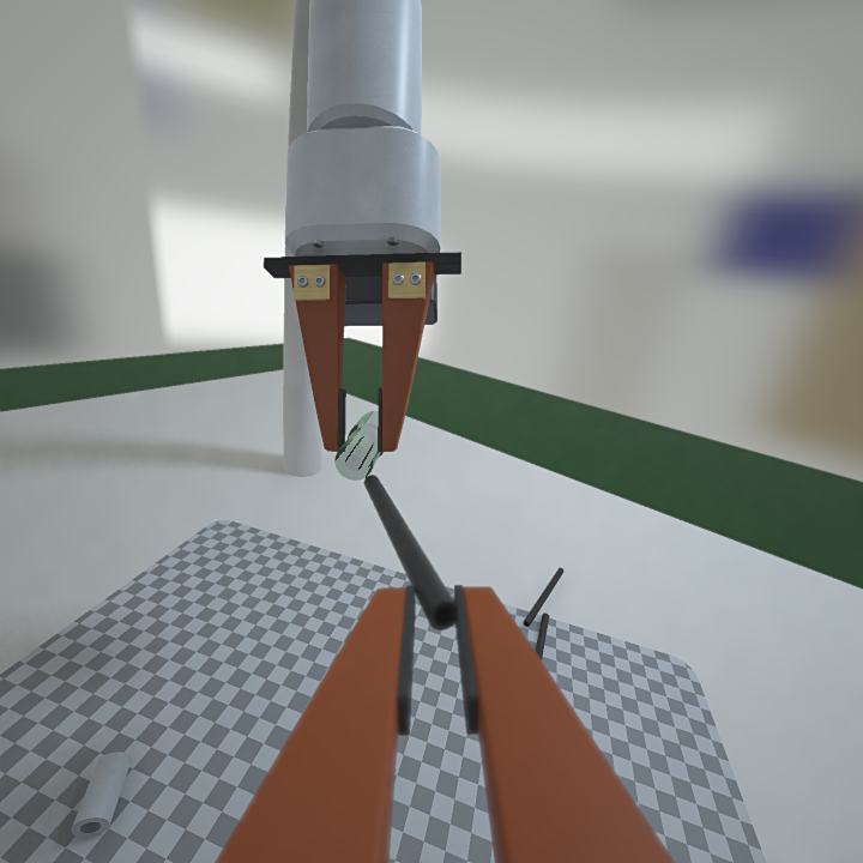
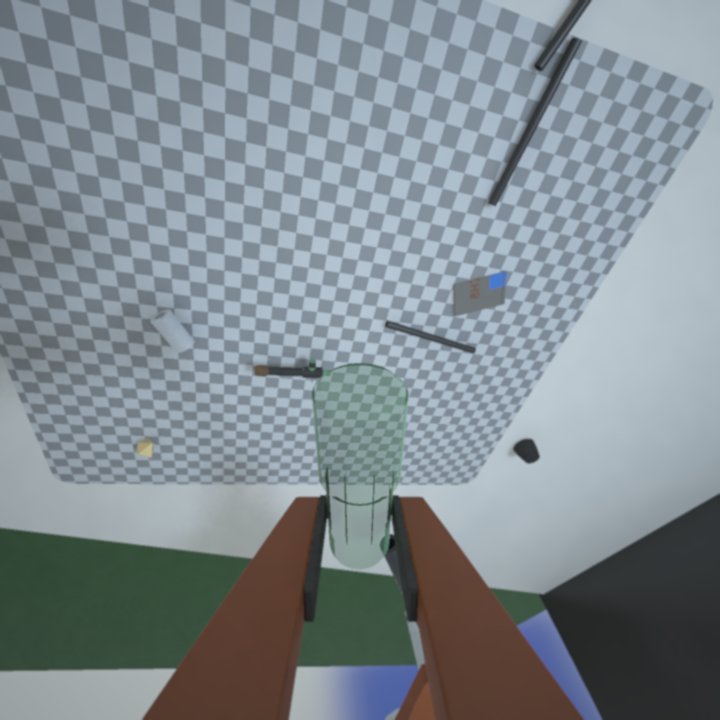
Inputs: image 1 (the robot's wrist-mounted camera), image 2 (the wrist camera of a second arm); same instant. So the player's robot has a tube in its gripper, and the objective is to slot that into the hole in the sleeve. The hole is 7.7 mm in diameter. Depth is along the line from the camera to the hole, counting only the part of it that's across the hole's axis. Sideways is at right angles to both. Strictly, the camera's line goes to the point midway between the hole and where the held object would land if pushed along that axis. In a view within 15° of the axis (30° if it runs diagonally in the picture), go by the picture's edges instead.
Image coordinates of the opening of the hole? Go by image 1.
x=353, y=462

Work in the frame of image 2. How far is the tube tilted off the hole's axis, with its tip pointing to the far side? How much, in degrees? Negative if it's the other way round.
5

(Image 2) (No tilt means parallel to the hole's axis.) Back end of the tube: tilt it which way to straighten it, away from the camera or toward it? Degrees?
Away from the camera, 5°

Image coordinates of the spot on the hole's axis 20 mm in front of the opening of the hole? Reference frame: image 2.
x=358, y=576

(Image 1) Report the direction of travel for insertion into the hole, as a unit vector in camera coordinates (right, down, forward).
[0.06, -0.29, 0.96]

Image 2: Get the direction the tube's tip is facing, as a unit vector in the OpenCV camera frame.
[-0.34, -0.86, -0.37]

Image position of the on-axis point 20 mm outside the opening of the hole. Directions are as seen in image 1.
x=342, y=481

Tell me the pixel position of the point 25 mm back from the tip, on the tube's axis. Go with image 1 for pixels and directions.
x=382, y=501

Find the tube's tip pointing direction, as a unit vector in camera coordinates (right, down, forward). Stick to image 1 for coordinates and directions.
[-0.28, -0.16, 0.95]

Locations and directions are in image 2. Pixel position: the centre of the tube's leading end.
x=389, y=543

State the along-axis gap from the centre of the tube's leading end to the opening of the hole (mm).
10 mm

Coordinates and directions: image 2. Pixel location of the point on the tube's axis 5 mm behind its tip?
x=394, y=553

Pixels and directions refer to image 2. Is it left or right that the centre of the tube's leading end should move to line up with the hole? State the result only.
left

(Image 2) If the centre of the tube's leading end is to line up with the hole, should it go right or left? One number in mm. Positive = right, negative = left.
-9

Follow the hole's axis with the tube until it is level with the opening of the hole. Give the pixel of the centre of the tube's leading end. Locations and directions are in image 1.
x=376, y=472

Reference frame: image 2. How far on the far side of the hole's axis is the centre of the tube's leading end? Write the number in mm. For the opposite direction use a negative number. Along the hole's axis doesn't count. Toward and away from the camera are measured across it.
6

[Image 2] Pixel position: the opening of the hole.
x=359, y=539

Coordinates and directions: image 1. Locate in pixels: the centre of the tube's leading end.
x=371, y=482

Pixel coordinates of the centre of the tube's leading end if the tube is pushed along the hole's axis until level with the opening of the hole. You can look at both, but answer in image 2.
x=391, y=524
